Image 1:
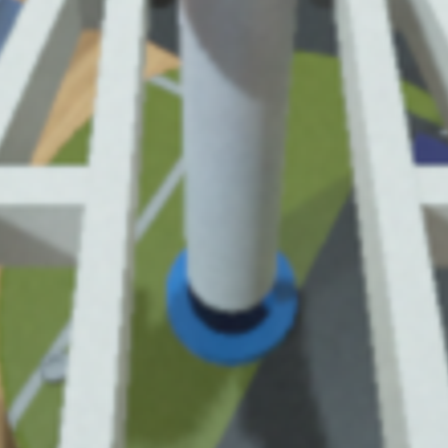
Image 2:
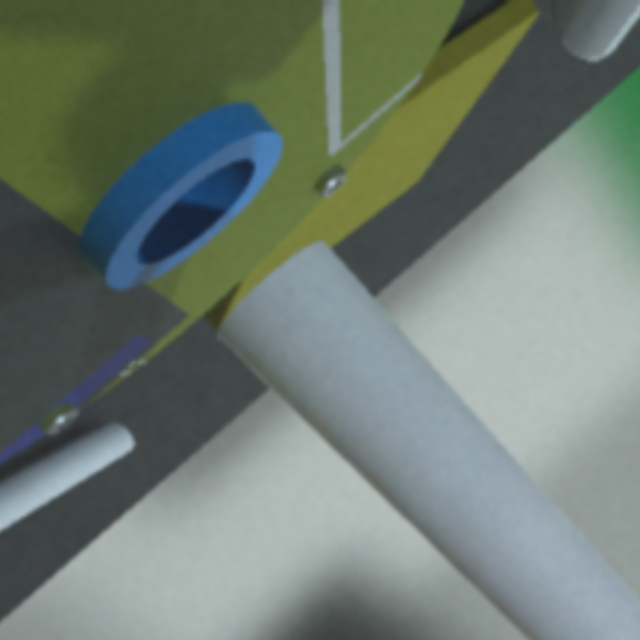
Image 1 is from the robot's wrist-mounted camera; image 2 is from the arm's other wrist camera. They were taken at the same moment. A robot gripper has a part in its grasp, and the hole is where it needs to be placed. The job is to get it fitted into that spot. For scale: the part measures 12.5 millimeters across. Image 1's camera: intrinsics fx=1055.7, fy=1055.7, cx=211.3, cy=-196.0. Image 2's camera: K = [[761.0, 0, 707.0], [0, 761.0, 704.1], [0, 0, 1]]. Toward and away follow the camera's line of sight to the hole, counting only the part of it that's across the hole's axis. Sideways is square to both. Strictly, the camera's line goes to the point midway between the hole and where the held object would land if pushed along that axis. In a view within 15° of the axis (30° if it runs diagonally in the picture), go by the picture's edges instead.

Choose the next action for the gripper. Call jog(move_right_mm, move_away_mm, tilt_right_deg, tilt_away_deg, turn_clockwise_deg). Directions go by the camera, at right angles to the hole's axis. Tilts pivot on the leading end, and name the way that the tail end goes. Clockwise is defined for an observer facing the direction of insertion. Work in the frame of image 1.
jog(0.1, 0.0, 0, 0, 0)
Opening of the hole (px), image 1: [231, 291]
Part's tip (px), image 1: [231, 266]
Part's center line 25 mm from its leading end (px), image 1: [234, 164]
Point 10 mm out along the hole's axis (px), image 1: [232, 255]
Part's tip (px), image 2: [271, 289]
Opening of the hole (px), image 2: [197, 213]
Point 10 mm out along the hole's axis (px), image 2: [299, 320]
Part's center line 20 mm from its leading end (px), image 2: [443, 470]
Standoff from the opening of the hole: 7 mm
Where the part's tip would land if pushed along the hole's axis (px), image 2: [198, 212]
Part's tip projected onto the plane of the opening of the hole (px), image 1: [231, 291]
